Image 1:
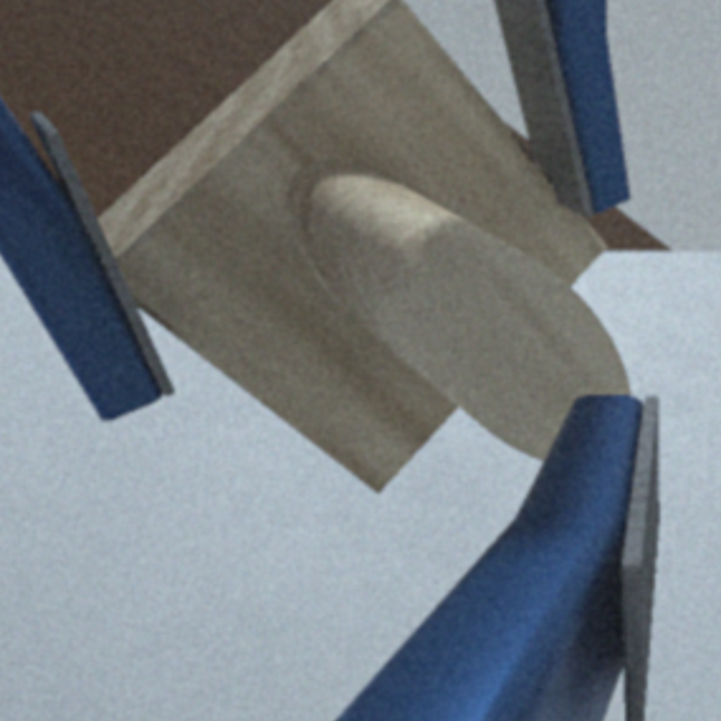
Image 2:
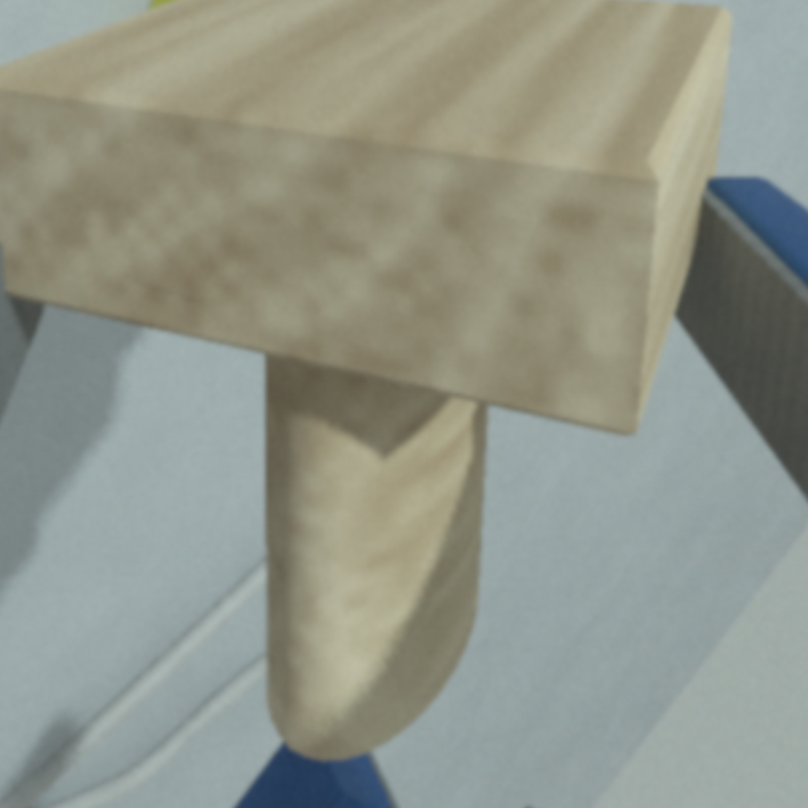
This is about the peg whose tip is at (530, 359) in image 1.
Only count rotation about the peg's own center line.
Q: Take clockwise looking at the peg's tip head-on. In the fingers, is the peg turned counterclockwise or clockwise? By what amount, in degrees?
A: 25.3° counterclockwise
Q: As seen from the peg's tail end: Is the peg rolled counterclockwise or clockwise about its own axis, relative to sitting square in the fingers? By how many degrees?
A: 25.3° clockwise
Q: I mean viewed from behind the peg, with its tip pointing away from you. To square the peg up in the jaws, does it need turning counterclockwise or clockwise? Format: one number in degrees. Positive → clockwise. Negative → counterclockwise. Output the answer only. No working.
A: -25.3
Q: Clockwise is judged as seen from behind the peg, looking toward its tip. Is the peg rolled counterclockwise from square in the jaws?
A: no
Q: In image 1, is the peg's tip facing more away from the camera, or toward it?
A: toward
